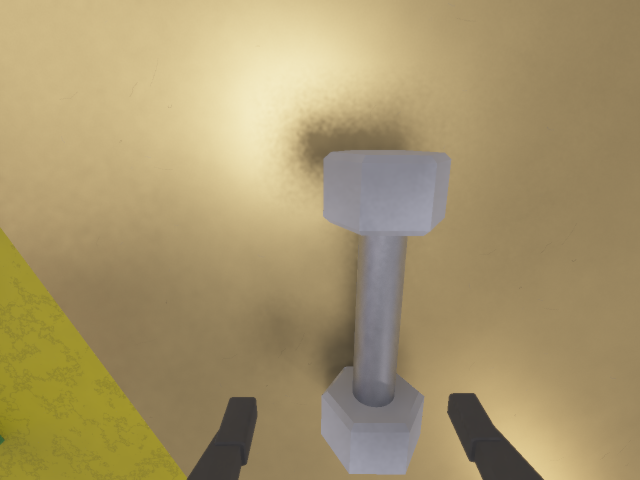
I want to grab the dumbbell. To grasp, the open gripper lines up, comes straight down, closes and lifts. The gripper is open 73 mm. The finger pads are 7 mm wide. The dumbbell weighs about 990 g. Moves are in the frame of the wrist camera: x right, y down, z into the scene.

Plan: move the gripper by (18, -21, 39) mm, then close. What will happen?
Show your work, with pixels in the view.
Open fingertips: (307, 327) and (455, 324)
Their height above the table: 40 mm
Way in: clear.
Between the pads: nothing. They close 2 mm short of it.
Answer: The fingers miss it, and close on air.

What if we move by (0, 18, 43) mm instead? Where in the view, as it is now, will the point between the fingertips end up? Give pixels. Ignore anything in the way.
(344, 401)

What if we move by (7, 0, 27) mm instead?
(361, 377)
